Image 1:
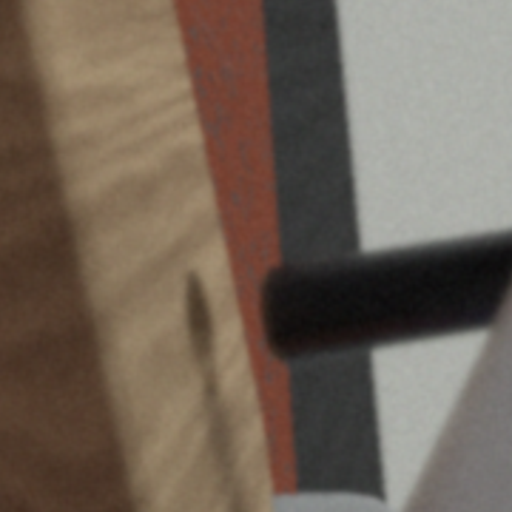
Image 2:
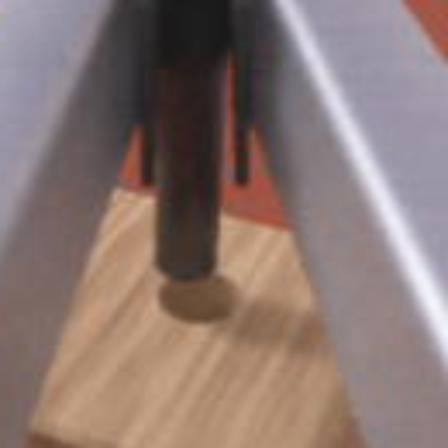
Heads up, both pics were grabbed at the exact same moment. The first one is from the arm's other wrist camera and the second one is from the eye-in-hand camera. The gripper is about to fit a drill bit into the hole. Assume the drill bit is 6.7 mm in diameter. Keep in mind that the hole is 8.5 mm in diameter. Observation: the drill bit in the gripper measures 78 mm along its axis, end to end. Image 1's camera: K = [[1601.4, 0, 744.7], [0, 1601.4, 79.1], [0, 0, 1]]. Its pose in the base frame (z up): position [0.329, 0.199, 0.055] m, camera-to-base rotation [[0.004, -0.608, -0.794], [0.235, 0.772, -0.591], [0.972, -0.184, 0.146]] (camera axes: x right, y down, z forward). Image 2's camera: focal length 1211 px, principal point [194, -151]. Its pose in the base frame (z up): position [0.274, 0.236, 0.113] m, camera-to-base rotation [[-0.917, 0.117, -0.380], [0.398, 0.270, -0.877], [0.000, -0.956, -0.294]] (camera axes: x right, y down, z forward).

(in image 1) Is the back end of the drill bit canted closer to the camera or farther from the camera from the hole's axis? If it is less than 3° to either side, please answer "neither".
neither
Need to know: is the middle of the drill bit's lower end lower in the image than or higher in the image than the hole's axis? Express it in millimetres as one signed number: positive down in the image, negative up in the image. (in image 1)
0
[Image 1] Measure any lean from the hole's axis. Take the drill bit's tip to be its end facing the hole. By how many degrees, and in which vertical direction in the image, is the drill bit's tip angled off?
2° up
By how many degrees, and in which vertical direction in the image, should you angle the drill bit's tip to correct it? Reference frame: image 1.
2° down
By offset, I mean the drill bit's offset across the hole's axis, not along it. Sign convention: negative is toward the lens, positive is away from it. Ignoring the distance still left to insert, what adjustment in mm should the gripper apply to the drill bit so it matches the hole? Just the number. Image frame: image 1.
2
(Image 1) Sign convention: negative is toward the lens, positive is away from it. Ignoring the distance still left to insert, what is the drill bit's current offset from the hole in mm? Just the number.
-2
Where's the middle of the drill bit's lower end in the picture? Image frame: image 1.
[268, 317]
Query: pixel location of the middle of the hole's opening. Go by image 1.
[203, 334]
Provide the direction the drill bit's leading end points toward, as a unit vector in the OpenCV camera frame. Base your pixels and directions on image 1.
[-0.98, 0.15, -0.15]
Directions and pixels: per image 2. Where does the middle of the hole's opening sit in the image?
[200, 295]
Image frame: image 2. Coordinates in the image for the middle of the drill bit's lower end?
[185, 265]
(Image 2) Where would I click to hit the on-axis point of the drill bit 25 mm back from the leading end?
[193, 44]
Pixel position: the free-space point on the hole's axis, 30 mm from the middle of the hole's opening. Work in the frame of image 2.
[200, 32]
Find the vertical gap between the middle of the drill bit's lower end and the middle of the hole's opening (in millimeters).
5 mm
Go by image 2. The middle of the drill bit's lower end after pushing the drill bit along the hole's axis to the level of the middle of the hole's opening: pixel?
[185, 305]
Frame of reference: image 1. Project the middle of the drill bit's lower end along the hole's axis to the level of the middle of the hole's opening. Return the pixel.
[196, 332]
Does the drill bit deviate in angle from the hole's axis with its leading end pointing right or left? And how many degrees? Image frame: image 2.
left, 2°
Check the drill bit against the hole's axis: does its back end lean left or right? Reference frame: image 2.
right
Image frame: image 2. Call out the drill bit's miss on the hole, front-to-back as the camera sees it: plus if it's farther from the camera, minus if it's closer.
-2 mm
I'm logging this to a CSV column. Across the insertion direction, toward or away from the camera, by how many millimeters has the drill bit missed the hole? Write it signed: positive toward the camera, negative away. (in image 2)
2
